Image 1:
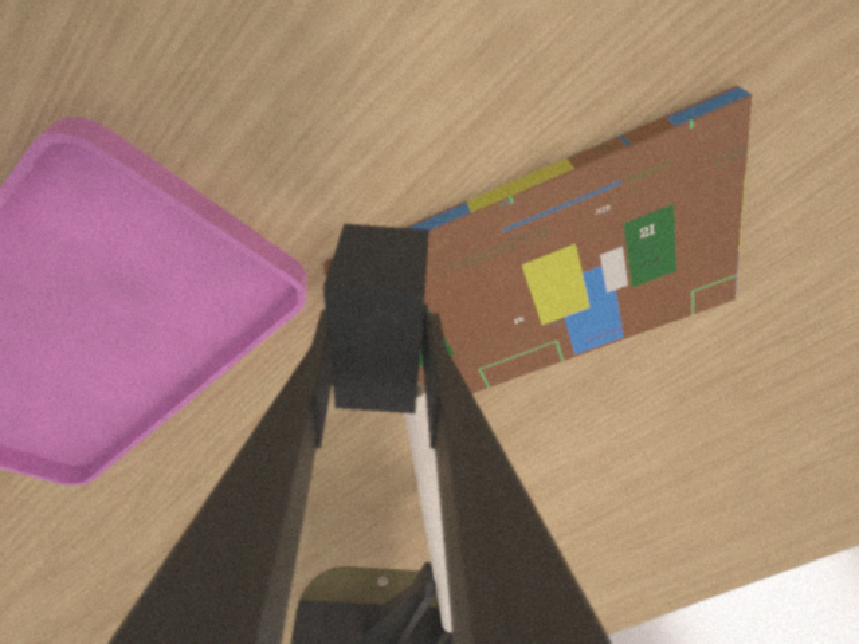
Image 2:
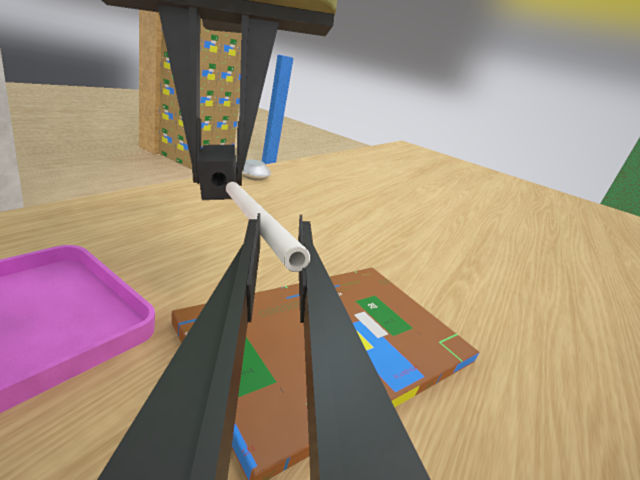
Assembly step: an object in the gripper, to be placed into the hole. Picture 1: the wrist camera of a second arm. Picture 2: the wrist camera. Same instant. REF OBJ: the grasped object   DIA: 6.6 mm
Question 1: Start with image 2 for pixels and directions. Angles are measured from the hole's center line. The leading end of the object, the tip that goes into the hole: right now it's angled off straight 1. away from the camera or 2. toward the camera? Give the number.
1
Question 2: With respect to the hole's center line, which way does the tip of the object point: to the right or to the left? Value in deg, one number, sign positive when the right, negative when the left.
-7.9
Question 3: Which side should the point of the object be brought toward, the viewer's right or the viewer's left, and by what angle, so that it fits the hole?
The viewer's right, 7.9°
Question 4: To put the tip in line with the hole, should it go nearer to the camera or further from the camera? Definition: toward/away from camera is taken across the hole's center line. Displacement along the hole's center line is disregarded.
Nearer
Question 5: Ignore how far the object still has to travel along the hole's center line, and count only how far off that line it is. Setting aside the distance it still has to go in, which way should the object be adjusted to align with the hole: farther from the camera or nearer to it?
Nearer
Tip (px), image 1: (413, 390)
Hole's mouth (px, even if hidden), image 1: (385, 378)
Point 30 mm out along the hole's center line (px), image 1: (384, 450)
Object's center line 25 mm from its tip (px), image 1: (424, 459)
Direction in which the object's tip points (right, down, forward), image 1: [-0.11, -0.85, -0.52]
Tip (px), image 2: (232, 188)
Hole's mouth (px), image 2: (218, 179)
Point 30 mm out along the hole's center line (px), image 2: (214, 199)
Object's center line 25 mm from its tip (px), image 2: (240, 196)
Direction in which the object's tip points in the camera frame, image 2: [-0.35, -0.27, 0.89]
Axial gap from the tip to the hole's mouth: 7 mm
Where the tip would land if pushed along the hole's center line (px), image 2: (232, 184)
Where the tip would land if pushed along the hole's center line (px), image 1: (414, 372)
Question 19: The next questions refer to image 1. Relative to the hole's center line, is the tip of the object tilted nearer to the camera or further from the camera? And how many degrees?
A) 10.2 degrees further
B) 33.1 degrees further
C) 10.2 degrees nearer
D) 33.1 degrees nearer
A
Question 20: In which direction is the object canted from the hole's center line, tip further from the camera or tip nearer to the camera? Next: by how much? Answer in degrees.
10.2 degrees further
